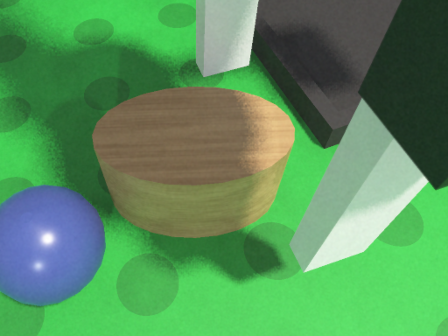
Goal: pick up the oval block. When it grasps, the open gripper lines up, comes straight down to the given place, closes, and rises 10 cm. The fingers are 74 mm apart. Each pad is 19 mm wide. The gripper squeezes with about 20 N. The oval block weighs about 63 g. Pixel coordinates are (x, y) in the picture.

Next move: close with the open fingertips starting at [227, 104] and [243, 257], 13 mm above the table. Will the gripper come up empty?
No
